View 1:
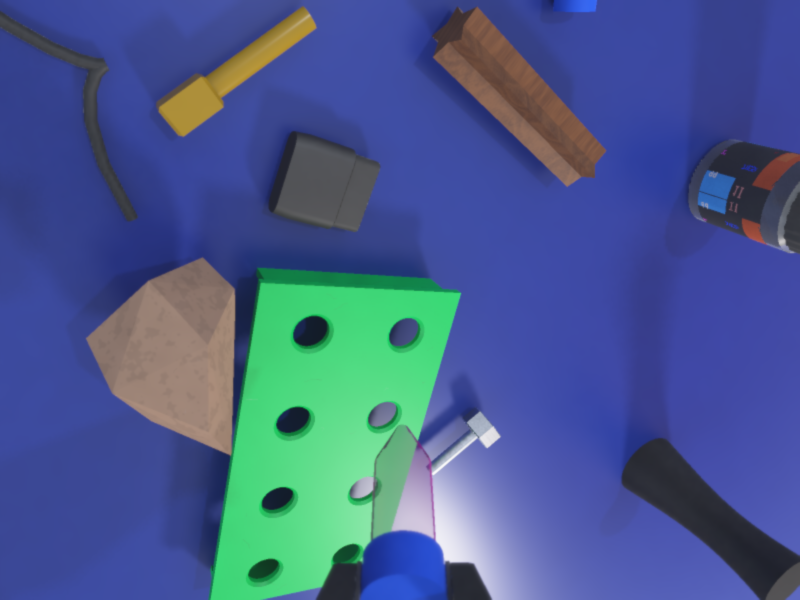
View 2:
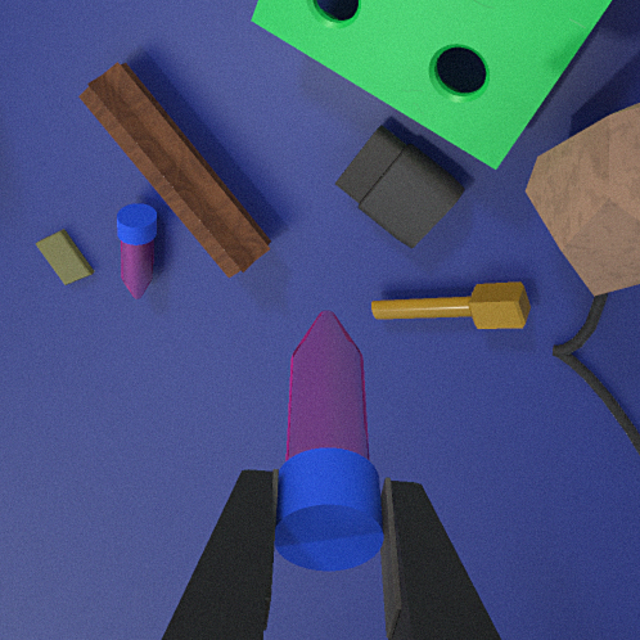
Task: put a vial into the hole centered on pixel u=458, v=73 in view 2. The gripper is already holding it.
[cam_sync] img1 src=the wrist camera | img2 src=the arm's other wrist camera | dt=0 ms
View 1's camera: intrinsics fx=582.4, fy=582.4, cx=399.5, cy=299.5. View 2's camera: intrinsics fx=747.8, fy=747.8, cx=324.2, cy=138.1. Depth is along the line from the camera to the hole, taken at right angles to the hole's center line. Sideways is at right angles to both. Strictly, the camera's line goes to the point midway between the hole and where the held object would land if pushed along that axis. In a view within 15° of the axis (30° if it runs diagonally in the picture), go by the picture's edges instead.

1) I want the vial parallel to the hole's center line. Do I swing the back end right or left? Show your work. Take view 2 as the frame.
Leading end at (326, 316)
30 mm back along its center line: (327, 449)
If it were straight, that would be at (249, 432)
The difference has a component of 75.7 px right
At about 5.99 px/mm, that's 75.7 / 5.99 = 12.6 mm
Its back end leans asin(12.6 / 30) = 25° that way, so its leading end points left
Answer: Left
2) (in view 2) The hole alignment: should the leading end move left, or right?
Right
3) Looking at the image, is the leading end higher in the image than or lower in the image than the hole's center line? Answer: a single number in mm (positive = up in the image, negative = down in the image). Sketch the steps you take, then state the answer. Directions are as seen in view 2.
Leading end at (326, 316), hole at (458, 73)
Gap along the axis ≈ 83.0 mm
Pushed straight in, it lands at (450, 133)
Its miss has a component of 60.1 px down in the image
Scale that way ≈ 3.28 px/mm
Offset = 60.1 / 3.28 = 18.3 mm
Answer: -18.3
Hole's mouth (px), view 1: (312, 334)
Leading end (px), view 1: (402, 429)
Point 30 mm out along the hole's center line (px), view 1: (339, 376)
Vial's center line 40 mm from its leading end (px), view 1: (403, 578)
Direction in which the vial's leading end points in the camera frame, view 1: [0.00, -0.50, 0.87]
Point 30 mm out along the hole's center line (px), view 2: (423, 119)
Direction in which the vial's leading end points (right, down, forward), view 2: [0.00, -0.50, 0.87]
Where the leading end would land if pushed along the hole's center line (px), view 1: (304, 291)
